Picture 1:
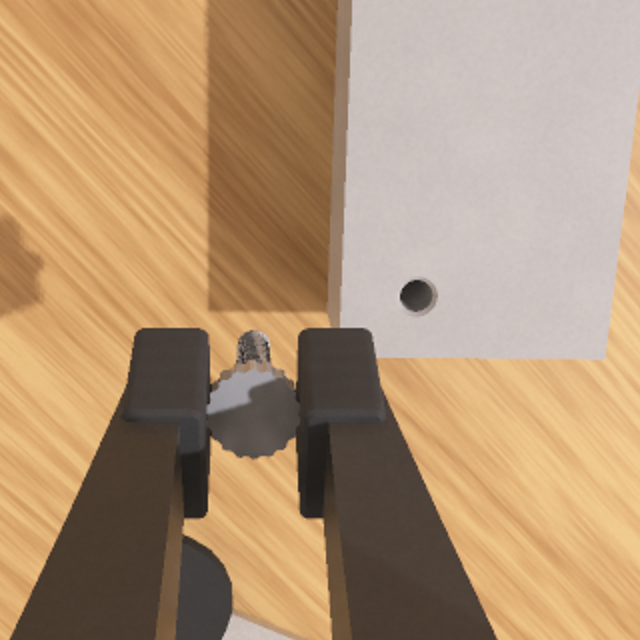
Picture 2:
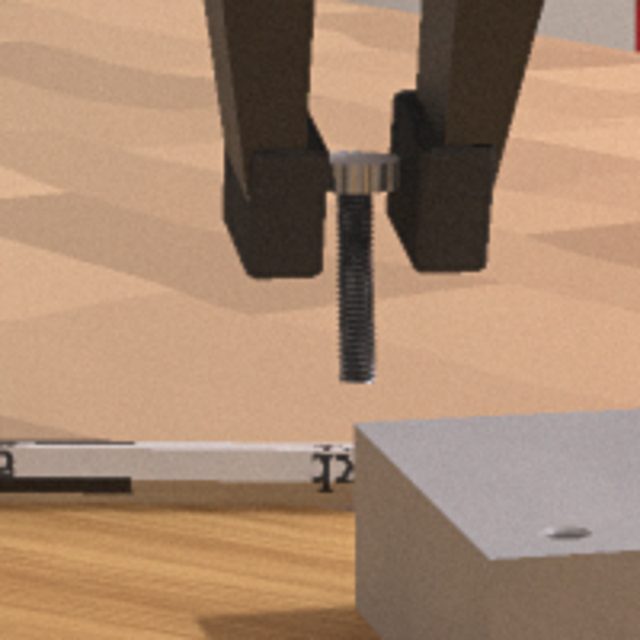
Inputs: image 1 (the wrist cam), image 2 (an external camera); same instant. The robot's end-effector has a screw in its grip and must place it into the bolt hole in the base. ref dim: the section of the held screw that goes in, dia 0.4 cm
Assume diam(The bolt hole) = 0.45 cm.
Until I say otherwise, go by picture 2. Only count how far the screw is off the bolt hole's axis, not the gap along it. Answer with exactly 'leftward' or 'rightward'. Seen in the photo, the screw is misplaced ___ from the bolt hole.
leftward
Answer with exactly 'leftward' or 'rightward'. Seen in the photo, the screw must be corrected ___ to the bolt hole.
rightward
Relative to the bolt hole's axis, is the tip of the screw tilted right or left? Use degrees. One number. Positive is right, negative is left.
0
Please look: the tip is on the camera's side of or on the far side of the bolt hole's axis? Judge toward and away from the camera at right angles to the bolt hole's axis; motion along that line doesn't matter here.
camera's side
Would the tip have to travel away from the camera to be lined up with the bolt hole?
yes
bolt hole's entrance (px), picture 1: [416, 297]
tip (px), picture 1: [253, 344]
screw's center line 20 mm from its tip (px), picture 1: [253, 403]
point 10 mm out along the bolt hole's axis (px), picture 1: [428, 316]
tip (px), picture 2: [357, 381]
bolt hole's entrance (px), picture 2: [564, 532]
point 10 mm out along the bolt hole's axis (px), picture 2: [564, 443]
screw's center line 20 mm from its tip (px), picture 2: [354, 190]
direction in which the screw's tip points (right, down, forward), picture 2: [-0.05, 0.96, 0.29]
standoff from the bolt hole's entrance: 18 mm
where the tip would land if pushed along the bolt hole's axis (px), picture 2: [360, 549]
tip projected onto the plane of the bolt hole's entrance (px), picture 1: [253, 305]
